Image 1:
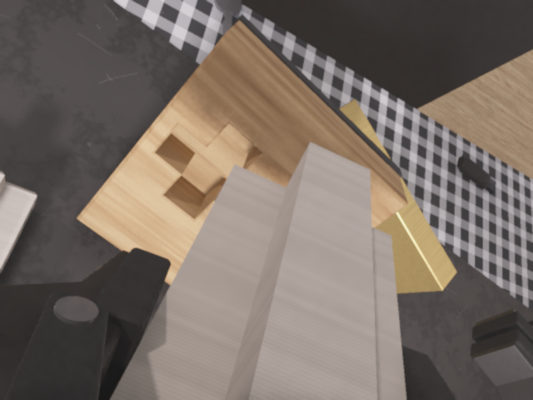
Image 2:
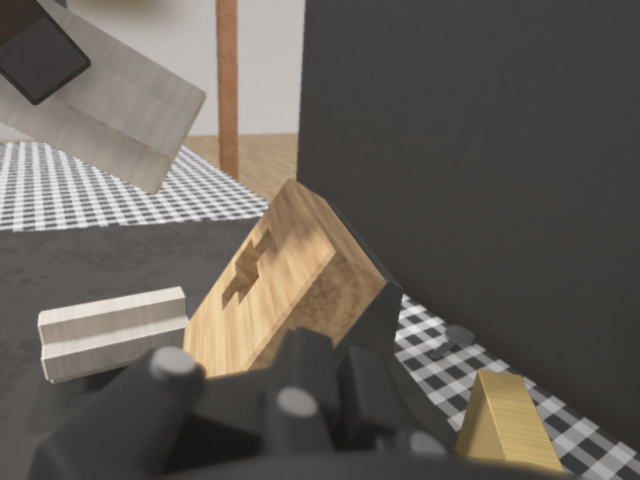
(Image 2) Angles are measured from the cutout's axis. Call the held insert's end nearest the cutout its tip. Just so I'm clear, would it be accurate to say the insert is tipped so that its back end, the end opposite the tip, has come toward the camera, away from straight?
No
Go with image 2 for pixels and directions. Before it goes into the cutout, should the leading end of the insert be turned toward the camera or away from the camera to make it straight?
away
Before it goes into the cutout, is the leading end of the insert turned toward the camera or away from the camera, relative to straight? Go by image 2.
toward
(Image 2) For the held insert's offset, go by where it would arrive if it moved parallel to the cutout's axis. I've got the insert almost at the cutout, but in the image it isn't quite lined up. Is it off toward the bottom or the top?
top
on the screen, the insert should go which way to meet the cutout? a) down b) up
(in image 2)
a
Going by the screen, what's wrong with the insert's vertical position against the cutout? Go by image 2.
It's high
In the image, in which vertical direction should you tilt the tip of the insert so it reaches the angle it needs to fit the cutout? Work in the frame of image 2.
Down
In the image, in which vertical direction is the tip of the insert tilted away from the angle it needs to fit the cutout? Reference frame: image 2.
Up
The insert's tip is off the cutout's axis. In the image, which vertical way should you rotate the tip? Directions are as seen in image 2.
Down
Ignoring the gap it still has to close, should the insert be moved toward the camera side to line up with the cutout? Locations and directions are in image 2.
No
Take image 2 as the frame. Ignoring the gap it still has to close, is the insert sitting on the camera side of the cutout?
Yes
